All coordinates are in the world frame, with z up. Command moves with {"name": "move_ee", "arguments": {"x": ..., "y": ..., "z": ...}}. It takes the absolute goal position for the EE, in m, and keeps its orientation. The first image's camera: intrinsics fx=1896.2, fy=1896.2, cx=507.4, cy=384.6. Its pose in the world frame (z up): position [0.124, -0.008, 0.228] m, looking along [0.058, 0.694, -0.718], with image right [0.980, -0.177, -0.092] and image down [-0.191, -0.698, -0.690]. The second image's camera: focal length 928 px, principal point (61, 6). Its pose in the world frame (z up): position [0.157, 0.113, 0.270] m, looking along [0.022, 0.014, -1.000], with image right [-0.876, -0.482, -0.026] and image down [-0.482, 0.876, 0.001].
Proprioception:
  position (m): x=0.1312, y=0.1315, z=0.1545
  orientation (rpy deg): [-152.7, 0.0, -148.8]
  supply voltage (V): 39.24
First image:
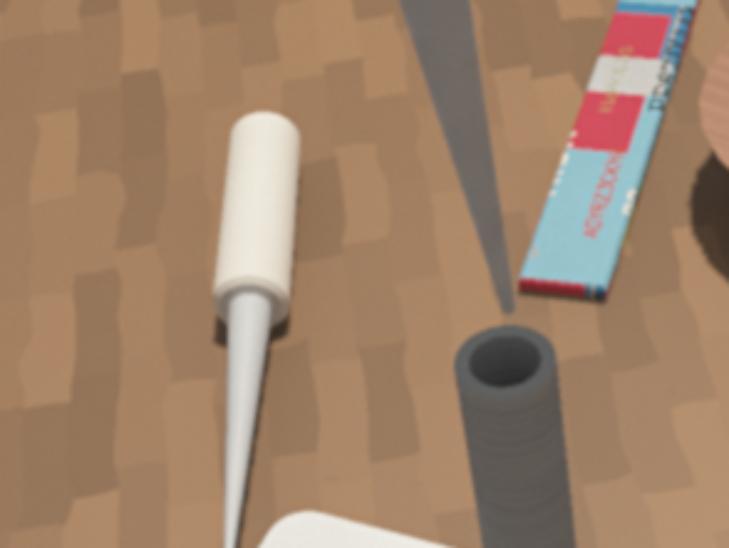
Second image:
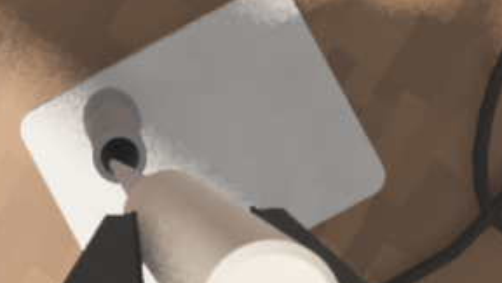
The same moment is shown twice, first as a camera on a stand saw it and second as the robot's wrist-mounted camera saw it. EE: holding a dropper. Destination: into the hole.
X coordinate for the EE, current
0.1312 m
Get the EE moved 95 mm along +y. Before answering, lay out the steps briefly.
Now at x=0.1312, y=0.1315, z=0.1545
Move by x=0.0000, y=0.0950, z=0.0000
x: 0.1312 + 0.0000 = 0.1312
y: 0.1315 + 0.0950 = 0.2265
z: 0.1545 + 0.0000 = 0.1545
Answer: {"name": "move_ee", "arguments": {"x": 0.1312, "y": 0.2265, "z": 0.1545}}
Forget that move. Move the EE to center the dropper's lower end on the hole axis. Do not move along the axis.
{"name": "move_ee", "arguments": {"x": 0.1300, "y": 0.1305, "z": 0.1545}}
